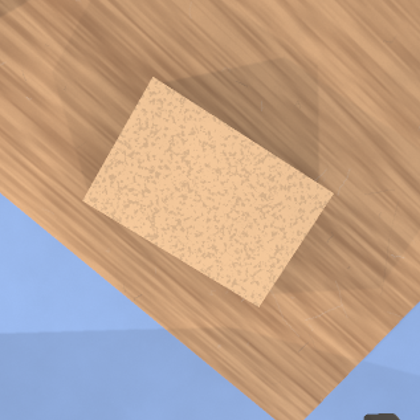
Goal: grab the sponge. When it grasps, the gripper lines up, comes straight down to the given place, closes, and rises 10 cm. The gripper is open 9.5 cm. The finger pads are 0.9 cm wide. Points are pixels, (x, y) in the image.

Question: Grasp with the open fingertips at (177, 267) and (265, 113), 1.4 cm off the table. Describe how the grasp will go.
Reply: It's held firmly, and lifts cleanly.
